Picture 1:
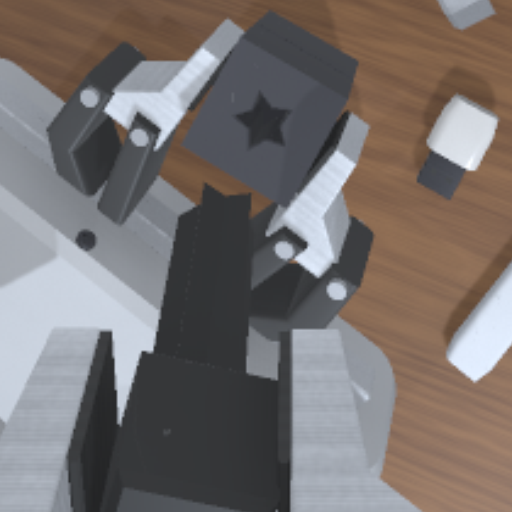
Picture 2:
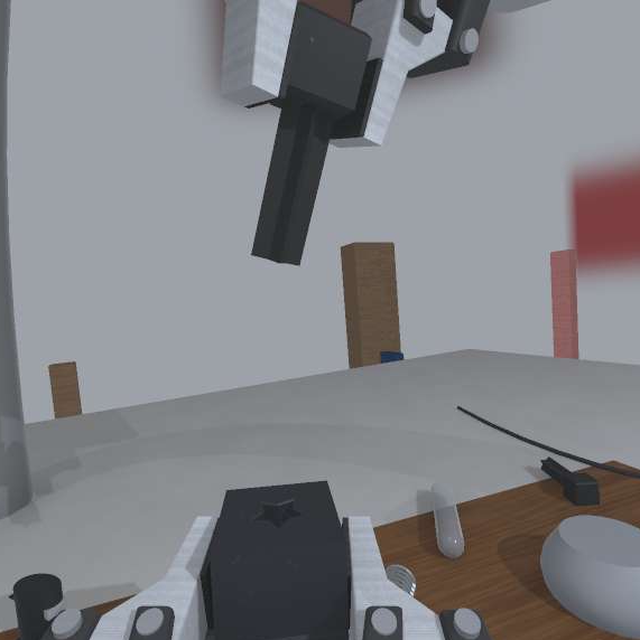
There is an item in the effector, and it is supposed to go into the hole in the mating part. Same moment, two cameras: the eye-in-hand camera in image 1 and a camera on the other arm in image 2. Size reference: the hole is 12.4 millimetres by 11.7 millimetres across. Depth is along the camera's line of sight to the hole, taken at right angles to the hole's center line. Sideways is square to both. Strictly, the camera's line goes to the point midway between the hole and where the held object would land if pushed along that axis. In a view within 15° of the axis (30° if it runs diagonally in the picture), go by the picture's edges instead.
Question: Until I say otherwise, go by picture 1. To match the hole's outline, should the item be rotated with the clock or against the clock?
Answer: with
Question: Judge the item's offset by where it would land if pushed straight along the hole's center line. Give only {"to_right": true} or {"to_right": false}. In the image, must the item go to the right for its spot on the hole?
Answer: {"to_right": false}
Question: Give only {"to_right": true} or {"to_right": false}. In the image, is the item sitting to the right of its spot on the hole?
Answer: {"to_right": true}
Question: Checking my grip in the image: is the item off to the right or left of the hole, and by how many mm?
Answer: Right, 2 mm
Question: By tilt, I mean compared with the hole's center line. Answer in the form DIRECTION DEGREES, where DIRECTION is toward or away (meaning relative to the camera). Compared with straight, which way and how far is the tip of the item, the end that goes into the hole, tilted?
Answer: toward 12.0
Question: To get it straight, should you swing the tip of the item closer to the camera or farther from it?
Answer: farther
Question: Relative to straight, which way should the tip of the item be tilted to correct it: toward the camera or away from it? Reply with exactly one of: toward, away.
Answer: away
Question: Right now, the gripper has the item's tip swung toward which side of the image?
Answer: Left
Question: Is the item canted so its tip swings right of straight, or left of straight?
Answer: Left
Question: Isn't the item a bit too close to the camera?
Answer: Yes
